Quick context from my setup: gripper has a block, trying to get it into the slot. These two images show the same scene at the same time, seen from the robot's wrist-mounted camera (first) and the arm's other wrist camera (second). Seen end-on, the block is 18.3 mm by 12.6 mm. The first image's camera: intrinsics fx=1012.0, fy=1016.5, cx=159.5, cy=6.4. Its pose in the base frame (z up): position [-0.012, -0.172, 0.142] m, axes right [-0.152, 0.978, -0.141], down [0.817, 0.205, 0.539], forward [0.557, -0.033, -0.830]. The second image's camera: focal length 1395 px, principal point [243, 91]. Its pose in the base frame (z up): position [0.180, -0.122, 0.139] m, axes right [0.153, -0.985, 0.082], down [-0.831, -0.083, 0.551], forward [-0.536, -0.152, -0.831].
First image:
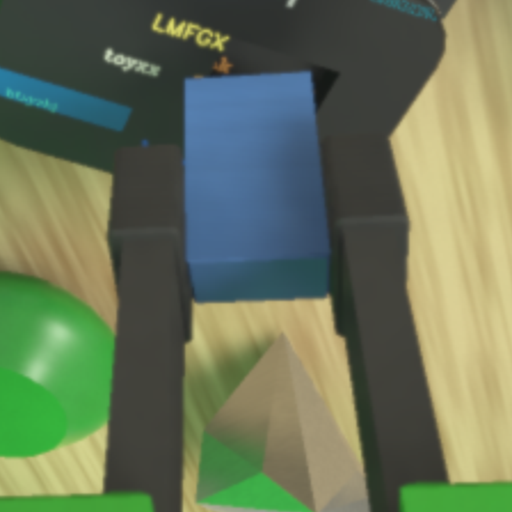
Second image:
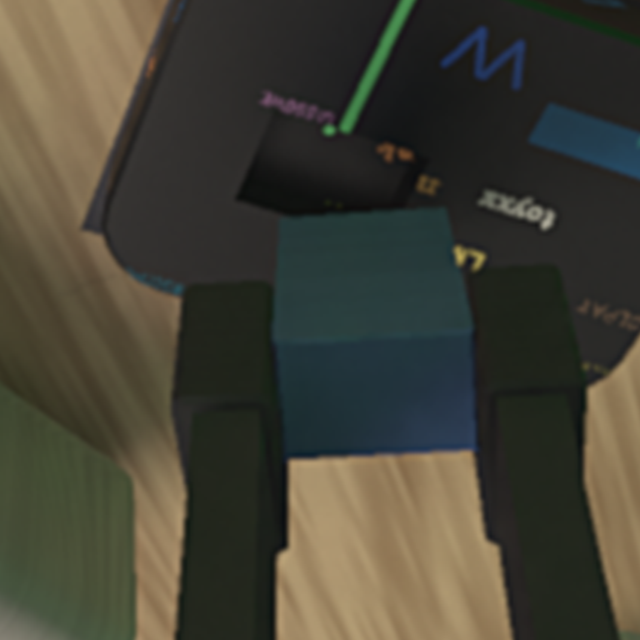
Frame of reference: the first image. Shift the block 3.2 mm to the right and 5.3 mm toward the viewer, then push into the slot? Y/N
No. That move goes the wrong way. Swing the block's rear end 14.0 deg toward the viewer, pivoting on its leading end. Roll it 25.9 deg clockwise, as seen from its rear end. Move the block 3.2 mm to the right and 5.3 mm away from the viewer. Then push it straight in.
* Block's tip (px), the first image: [248, 99]
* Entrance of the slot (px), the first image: [268, 85]
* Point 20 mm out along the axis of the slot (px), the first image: [275, 174]
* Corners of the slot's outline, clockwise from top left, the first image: [229, 36], [341, 72], [305, 131], [198, 98]
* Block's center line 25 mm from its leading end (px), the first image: [257, 251]
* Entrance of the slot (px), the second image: [331, 179]
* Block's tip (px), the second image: [365, 264]
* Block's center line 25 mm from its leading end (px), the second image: [375, 374]
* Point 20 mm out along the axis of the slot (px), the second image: [338, 291]
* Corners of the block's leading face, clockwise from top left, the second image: [279, 217], [445, 206], [450, 310], [289, 320]
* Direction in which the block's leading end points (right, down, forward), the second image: [0.05, -0.30, 0.95]
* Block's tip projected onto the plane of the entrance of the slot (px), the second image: [361, 214]
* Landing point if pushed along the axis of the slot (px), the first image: [247, 60]

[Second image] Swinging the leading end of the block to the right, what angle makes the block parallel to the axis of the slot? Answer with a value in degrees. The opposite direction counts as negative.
-0.4
